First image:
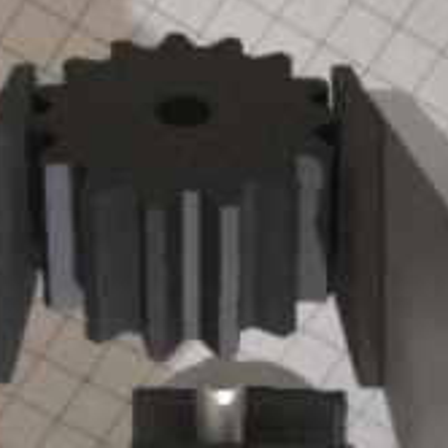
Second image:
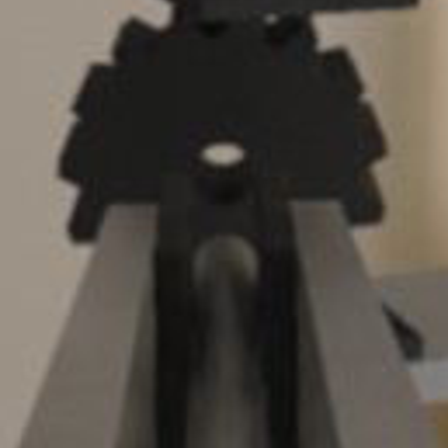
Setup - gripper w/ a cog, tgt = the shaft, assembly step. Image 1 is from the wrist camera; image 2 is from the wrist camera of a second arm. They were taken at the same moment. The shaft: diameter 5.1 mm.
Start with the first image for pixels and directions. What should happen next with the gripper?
Move the cog 3.7 mm right. Then push it straight on.
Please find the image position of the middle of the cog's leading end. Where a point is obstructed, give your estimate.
[183, 249]
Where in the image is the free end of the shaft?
[220, 373]
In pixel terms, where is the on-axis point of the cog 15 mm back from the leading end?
[183, 117]
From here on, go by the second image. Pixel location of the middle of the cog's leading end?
[223, 175]
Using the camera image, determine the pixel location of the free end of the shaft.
[225, 265]
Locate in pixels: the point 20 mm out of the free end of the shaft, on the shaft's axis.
[224, 201]
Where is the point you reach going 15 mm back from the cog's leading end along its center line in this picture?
[223, 137]
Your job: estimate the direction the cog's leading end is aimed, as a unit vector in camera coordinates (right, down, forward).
[0.01, 0.01, -1.00]
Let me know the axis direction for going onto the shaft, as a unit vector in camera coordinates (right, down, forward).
[0.01, 0.01, -1.00]
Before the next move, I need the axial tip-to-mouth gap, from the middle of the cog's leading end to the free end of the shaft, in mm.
15.0 mm
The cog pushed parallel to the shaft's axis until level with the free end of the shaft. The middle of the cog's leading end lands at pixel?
[223, 220]
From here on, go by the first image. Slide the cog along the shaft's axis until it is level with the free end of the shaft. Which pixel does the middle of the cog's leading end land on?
[184, 372]
